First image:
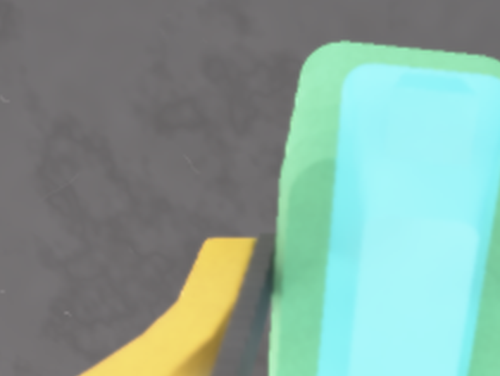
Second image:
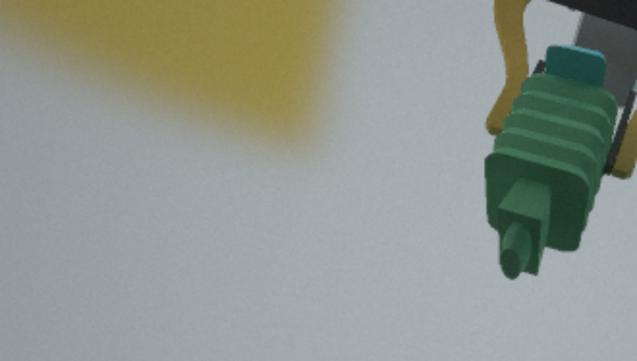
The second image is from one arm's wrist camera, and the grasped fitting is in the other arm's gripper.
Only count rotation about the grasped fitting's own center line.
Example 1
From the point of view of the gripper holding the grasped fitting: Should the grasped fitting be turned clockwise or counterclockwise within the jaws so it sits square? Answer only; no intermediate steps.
Counterclockwise
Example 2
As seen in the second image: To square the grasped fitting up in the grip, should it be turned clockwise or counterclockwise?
Clockwise
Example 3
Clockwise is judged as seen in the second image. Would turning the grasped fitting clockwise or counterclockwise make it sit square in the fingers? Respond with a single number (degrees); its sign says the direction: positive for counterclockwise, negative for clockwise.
-6.2
